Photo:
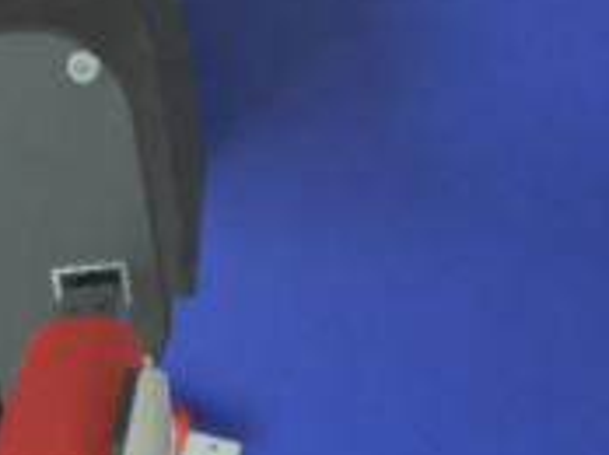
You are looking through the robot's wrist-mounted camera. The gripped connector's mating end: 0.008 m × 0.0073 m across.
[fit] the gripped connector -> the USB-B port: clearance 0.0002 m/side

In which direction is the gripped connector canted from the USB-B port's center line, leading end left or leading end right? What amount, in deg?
right, 1°

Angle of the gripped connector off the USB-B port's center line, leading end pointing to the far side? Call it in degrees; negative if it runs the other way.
-2

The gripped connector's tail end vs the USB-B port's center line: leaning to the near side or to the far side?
far side

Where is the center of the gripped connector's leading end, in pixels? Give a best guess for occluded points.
(98, 314)

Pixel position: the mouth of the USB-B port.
(93, 296)

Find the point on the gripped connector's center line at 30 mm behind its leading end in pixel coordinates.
(65, 434)

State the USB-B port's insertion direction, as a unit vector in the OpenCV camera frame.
[-0.02, -0.51, 0.86]

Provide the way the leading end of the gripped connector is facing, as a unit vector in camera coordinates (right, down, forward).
[0.00, -0.52, 0.85]

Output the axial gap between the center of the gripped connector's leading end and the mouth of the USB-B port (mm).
8.1 mm

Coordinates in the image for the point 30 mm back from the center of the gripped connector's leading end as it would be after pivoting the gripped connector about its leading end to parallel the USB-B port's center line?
(72, 429)

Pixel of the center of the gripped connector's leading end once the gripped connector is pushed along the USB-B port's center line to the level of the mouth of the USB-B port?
(103, 289)
